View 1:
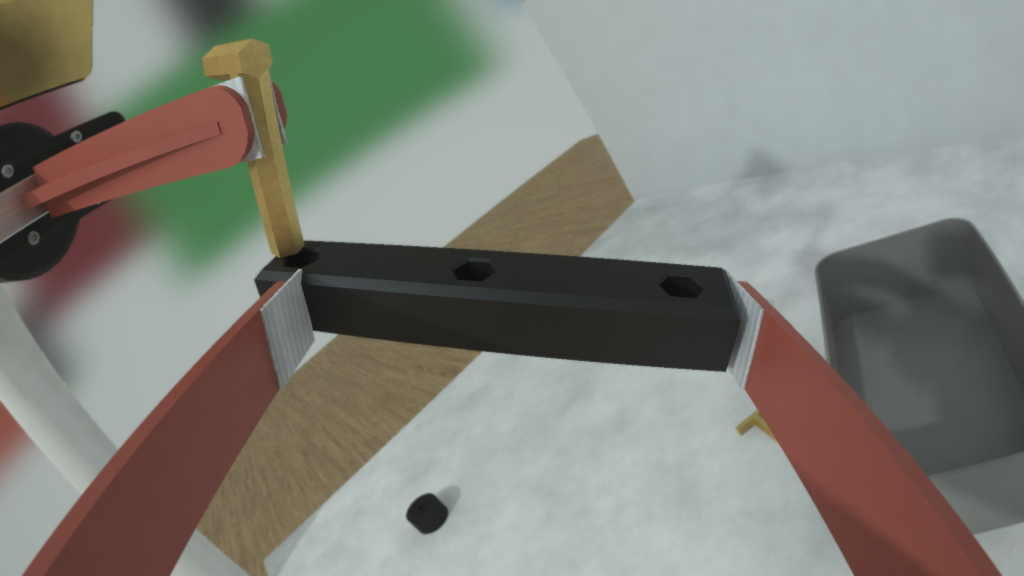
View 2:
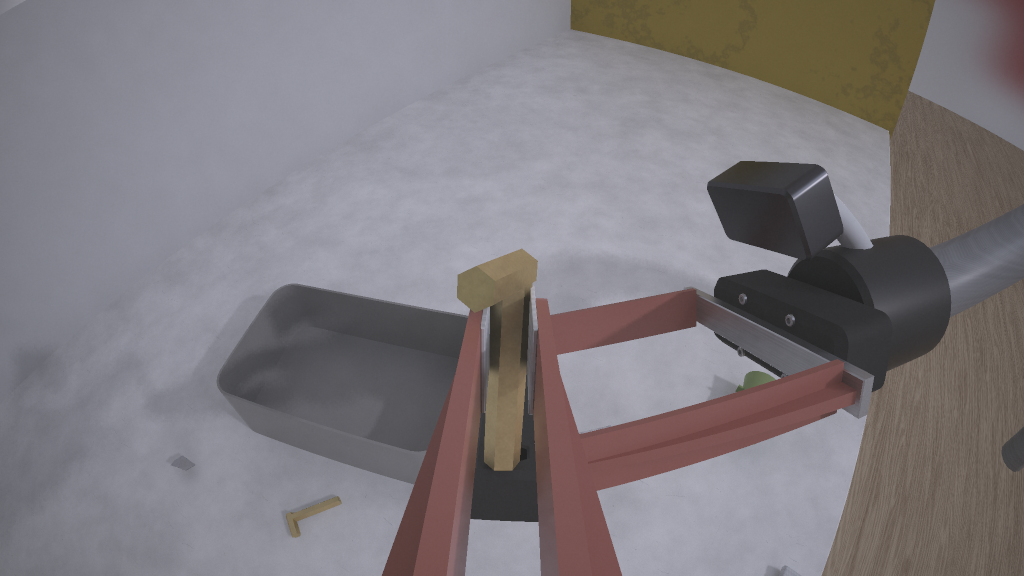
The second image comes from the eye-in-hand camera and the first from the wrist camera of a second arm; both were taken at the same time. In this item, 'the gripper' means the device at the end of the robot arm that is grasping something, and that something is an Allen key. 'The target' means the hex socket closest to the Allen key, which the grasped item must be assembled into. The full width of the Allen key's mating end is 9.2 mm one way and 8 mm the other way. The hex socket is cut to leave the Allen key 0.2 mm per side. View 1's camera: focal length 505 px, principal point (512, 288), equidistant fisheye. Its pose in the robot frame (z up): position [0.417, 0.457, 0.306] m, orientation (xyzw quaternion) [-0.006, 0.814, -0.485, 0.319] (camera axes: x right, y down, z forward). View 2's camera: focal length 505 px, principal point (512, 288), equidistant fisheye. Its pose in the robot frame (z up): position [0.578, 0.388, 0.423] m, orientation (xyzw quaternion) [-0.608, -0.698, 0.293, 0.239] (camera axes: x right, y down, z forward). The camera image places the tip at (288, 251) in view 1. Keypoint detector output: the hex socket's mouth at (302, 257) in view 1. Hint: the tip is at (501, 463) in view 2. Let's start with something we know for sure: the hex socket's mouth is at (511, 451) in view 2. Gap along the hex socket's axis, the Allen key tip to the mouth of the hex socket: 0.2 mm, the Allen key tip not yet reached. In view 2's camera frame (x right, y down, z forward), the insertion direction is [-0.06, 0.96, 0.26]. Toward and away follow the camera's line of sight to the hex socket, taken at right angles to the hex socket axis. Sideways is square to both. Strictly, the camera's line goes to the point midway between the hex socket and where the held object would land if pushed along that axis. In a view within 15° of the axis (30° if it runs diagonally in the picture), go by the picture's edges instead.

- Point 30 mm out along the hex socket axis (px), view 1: (275, 143)
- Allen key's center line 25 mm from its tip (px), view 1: (266, 160)
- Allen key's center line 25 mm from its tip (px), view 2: (506, 376)
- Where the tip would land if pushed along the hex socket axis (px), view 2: (501, 463)
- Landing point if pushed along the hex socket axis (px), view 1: (288, 251)
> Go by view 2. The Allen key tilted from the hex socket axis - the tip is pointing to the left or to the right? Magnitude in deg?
0°
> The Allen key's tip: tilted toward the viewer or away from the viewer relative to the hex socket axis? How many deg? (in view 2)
0°
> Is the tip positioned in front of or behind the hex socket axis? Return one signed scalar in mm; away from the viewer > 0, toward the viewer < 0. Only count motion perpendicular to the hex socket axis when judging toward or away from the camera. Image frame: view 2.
-6.0
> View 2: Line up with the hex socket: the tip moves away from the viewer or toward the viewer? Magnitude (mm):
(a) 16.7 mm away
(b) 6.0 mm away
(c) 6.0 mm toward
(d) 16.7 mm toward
b
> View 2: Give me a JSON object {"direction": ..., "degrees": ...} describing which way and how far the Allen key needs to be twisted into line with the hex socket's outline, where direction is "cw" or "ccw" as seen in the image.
{"direction": "ccw", "degrees": 24}
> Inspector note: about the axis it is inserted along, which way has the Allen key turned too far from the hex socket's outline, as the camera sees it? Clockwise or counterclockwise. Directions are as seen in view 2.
clockwise
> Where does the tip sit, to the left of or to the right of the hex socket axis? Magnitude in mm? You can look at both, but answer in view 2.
Left, 2.3 mm
